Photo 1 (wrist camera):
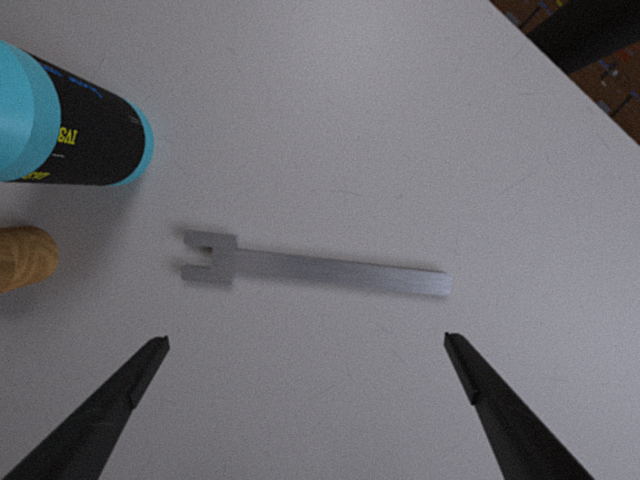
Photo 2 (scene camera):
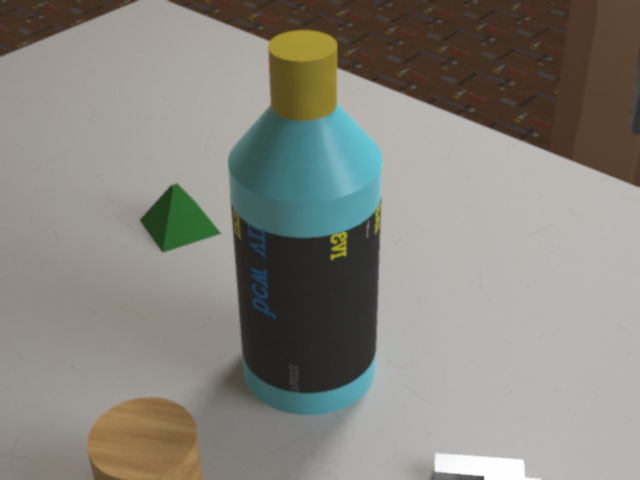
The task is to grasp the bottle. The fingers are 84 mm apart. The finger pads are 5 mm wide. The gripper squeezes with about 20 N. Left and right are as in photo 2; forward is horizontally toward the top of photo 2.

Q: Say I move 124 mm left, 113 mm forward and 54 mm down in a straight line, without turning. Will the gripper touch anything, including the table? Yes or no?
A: Yes
